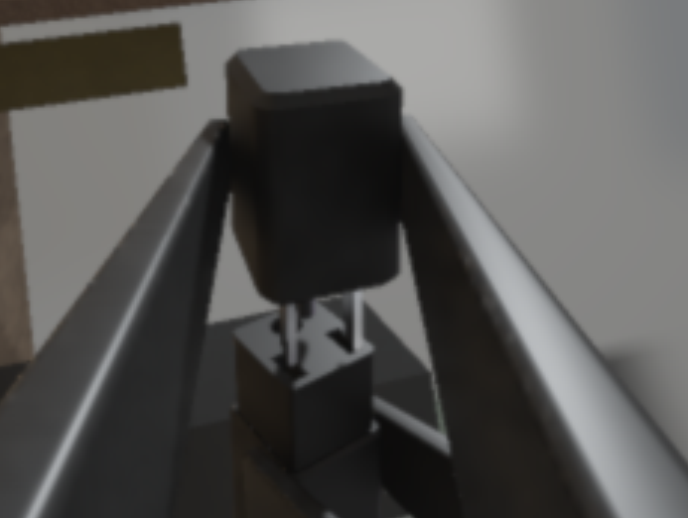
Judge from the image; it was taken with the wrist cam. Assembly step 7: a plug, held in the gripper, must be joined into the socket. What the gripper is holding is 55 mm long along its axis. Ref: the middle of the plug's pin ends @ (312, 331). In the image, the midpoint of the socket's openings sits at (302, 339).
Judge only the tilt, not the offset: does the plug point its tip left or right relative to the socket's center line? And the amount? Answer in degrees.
0.2 deg left
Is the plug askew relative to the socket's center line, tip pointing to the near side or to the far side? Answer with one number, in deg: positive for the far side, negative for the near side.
+1.8
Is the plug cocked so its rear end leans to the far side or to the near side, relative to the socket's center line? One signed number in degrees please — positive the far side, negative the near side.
-1.8
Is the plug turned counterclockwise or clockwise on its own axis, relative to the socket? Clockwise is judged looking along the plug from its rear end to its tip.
clockwise
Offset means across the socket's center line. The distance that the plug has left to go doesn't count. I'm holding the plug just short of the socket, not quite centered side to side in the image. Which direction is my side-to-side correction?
Leftward.
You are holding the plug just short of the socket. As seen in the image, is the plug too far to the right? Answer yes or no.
Yes
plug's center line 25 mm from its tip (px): (311, 214)
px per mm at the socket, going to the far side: 3.1
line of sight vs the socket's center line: 55.4 deg
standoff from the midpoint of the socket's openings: 3.1 mm
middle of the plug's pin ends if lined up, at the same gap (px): (302, 325)
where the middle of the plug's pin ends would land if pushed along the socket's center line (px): (313, 345)
